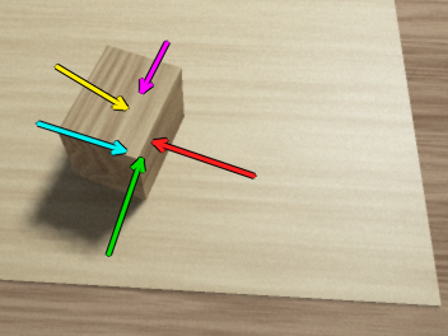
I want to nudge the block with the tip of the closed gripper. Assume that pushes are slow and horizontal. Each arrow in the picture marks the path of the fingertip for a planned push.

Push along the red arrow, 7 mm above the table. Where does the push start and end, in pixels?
From [253, 175] to [154, 142]

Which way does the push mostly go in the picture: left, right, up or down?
left

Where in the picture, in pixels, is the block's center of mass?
[126, 123]

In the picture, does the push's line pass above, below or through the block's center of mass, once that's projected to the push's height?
Through it

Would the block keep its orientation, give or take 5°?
Yes
